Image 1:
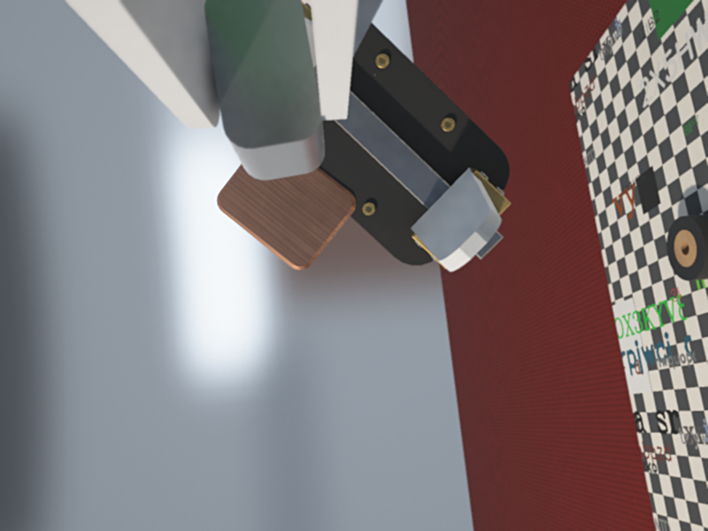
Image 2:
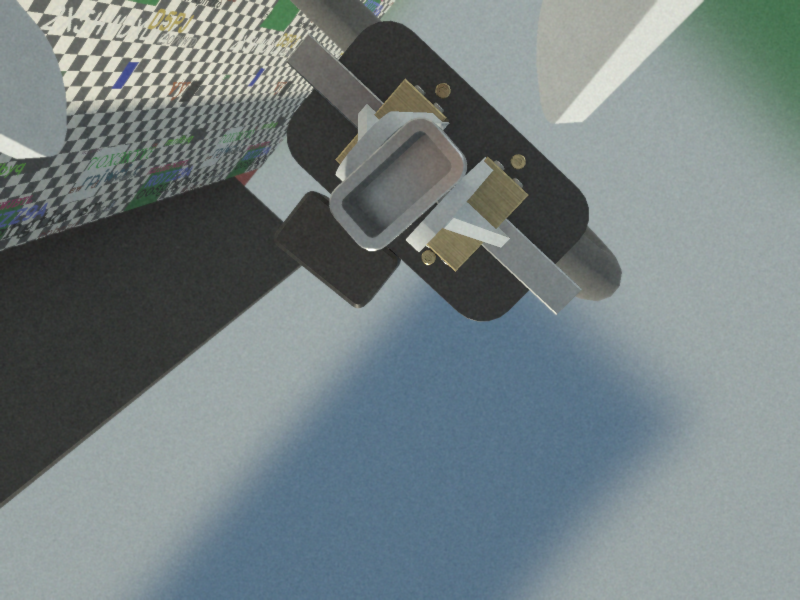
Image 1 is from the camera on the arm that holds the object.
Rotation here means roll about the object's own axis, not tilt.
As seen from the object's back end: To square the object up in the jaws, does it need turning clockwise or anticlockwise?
clockwise

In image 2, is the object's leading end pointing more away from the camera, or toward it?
toward
